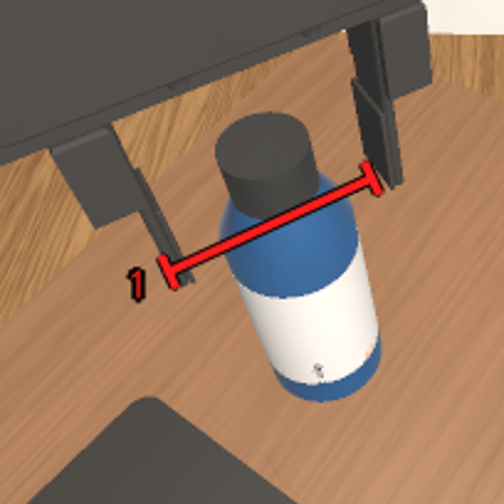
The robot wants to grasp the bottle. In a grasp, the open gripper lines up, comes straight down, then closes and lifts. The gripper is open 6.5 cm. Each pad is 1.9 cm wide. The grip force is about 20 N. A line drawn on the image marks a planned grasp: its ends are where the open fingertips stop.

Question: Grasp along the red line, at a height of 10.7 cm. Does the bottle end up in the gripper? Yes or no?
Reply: No
